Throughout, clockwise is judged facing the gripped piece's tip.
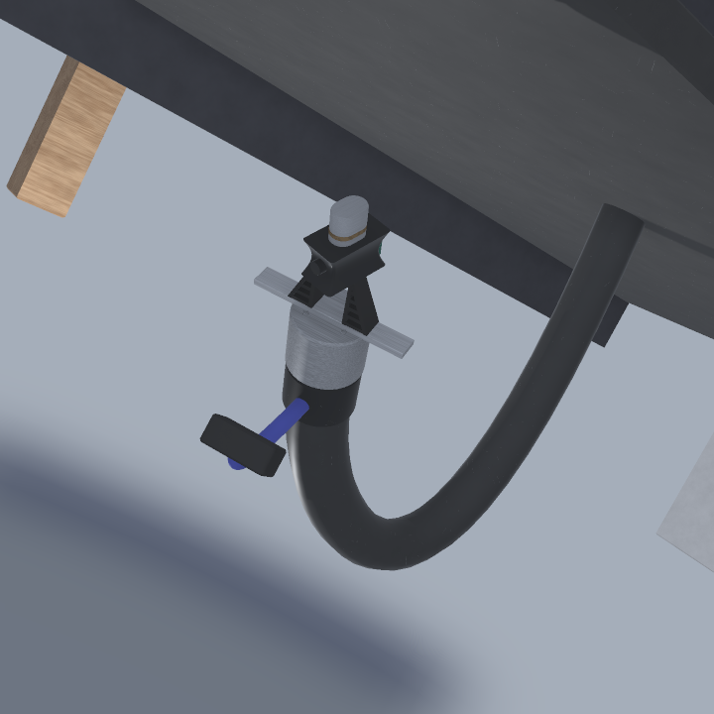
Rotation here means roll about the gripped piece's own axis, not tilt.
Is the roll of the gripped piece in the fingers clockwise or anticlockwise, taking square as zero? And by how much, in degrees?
18° clockwise
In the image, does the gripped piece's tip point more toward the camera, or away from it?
toward
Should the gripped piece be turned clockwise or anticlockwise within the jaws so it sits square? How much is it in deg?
18° anticlockwise
